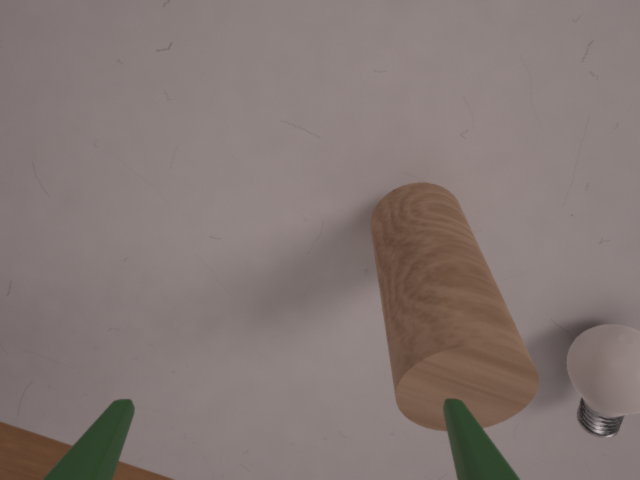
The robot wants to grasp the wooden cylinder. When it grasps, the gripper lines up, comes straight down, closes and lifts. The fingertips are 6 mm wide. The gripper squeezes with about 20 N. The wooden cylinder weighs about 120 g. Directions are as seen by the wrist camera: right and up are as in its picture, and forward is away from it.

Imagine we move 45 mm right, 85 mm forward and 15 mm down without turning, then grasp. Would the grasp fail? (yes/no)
yes
